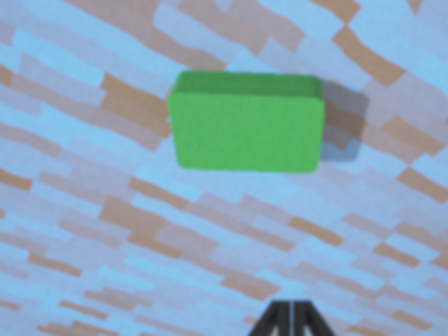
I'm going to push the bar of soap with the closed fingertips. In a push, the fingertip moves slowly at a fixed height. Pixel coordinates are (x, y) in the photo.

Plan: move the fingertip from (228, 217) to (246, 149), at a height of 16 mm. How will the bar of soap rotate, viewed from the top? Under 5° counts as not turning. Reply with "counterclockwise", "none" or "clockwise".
none
